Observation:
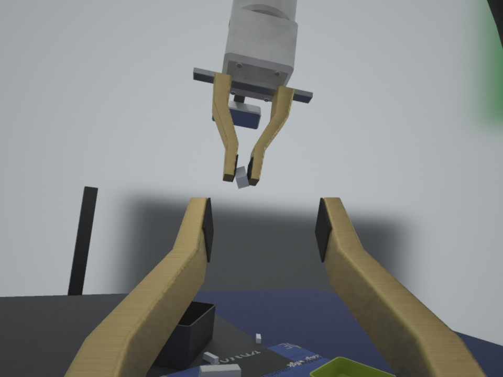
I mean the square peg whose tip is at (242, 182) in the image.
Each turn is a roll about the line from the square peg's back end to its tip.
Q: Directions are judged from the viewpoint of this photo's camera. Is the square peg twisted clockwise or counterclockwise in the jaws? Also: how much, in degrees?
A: 25° counterclockwise
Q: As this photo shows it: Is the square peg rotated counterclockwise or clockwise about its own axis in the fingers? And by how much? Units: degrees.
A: 25° counterclockwise
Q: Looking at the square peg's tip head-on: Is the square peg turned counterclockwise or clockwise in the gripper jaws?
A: Counterclockwise
